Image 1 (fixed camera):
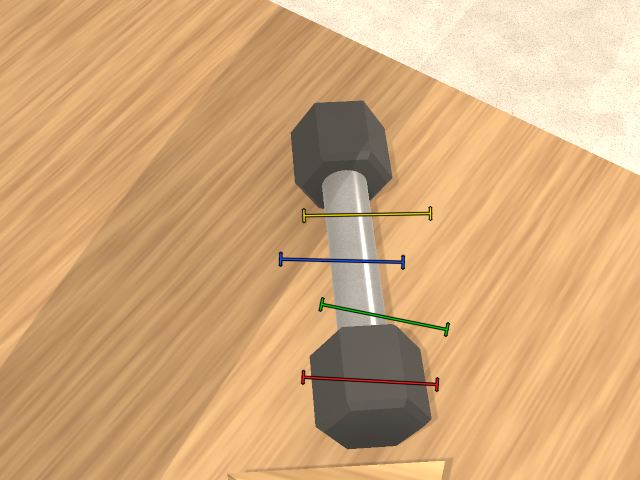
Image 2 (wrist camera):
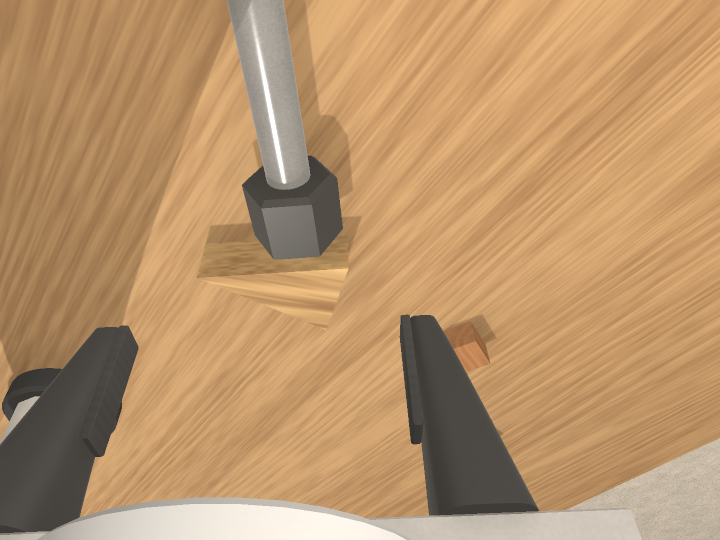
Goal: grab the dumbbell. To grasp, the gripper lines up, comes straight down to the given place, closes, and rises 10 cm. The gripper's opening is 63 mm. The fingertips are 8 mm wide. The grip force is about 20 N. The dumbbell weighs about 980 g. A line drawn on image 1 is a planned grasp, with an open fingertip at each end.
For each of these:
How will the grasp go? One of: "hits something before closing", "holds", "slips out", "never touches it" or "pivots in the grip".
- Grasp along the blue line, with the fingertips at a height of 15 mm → holds
